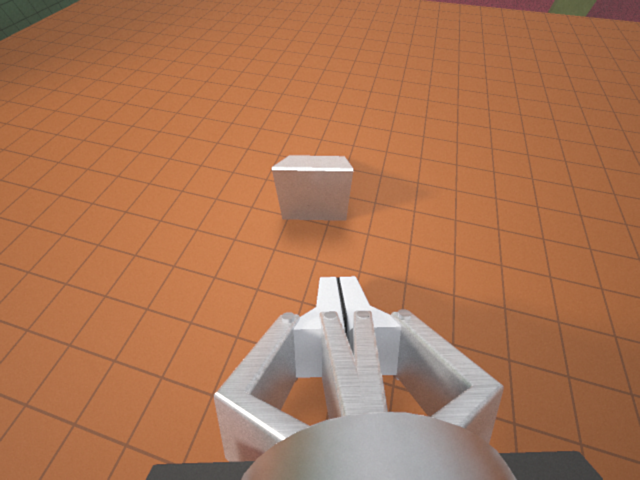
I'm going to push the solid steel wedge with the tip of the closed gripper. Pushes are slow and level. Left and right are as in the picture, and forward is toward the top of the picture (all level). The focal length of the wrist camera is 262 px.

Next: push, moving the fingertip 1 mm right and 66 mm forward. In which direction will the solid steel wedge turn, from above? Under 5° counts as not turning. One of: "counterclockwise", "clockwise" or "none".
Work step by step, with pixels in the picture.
The push goes from (337, 296) to (336, 195).
In the picture, it goes mostly up.
The center of mass is at (314, 180).
The push's line passes right of the center of mass.
Pushing up, right of the center of mass, turns it counterclockwise.
Answer: counterclockwise

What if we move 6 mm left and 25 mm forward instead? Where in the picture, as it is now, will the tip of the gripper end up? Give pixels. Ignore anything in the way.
(326, 252)

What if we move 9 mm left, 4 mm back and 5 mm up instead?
(319, 299)
